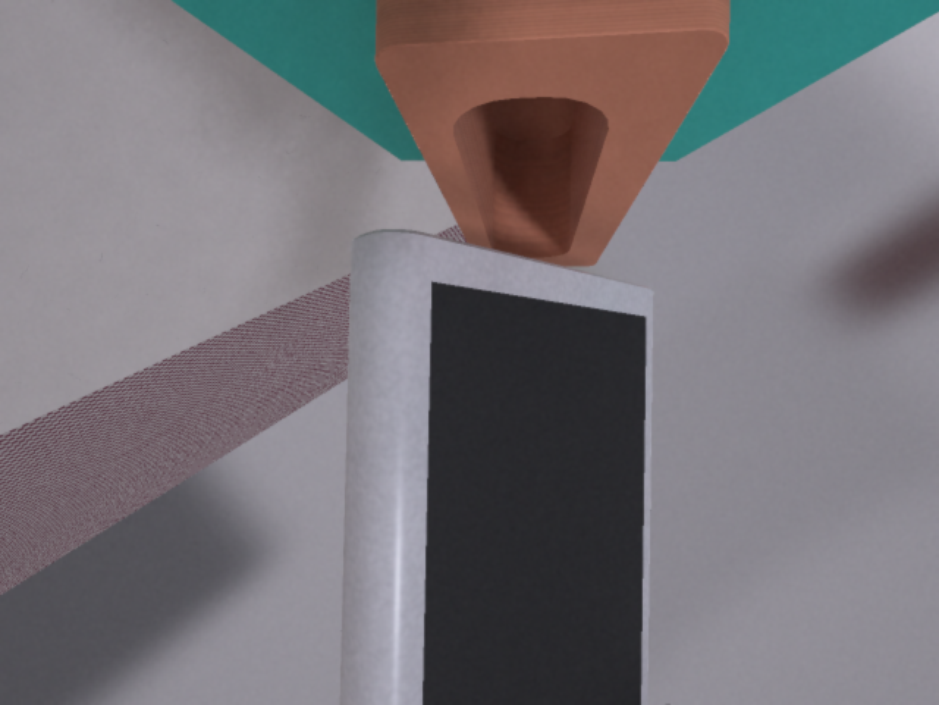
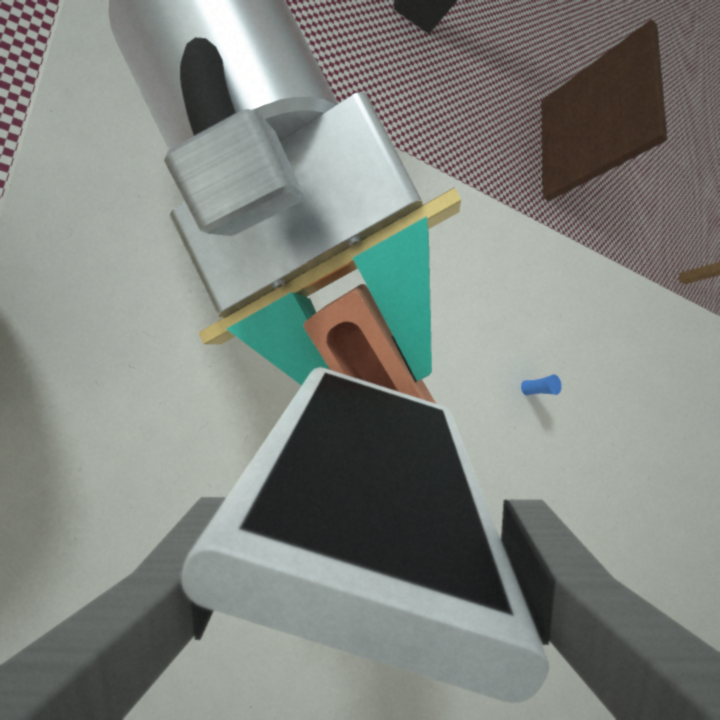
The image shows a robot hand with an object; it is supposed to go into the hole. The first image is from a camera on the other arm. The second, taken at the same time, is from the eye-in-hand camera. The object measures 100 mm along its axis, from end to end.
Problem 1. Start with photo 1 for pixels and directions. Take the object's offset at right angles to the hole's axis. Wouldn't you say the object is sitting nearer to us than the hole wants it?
No
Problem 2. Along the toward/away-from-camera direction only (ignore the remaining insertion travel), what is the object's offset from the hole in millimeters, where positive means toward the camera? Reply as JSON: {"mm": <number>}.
{"mm": -2}
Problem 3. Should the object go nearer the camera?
Yes
